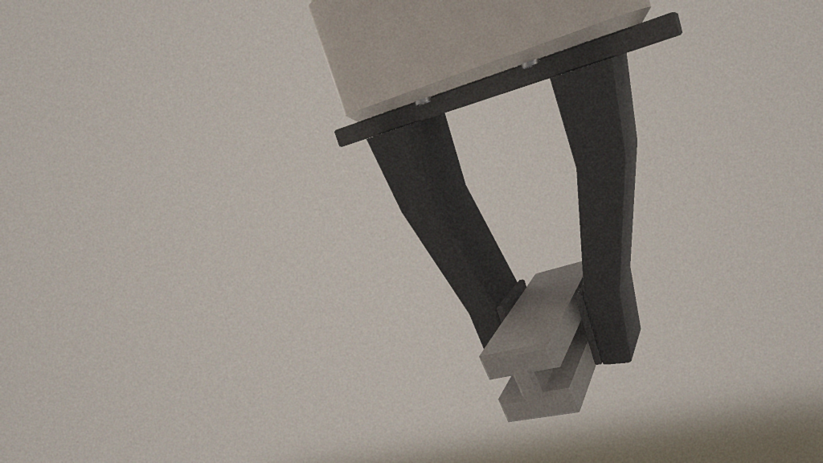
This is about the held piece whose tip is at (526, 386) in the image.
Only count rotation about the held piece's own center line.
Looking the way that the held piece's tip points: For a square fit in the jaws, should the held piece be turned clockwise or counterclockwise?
Counterclockwise
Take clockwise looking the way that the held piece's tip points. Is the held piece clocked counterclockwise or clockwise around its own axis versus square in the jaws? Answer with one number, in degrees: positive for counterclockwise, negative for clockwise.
-6
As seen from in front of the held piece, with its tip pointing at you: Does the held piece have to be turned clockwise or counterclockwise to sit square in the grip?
Clockwise
